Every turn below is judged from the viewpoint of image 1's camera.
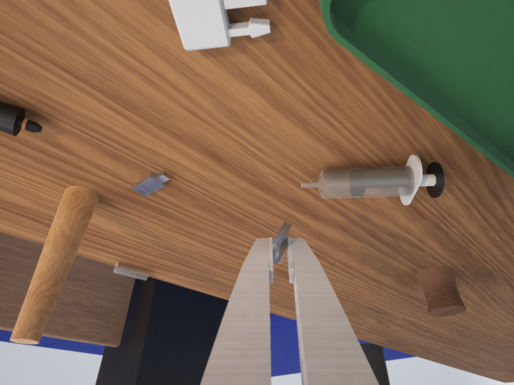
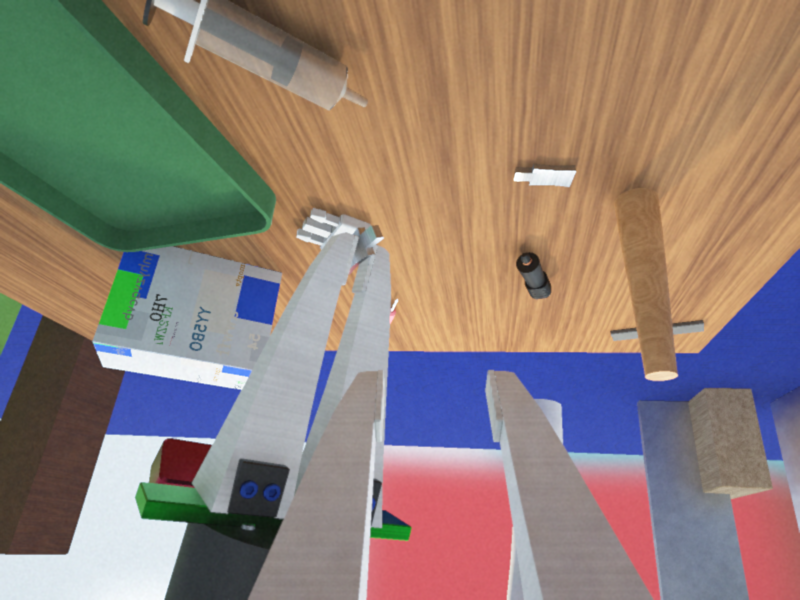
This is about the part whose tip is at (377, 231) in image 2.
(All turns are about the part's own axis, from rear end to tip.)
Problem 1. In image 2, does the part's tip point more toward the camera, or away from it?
Toward
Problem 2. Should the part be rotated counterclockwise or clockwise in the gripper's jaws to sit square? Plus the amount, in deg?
30° counterclockwise
